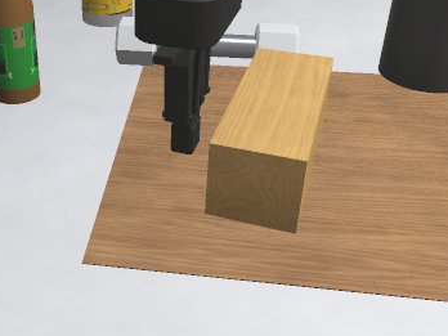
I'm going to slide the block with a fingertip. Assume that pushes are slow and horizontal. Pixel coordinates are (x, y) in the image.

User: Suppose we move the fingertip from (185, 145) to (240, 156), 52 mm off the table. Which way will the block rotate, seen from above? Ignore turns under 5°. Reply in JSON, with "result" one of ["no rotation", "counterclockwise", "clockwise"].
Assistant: {"result": "counterclockwise"}
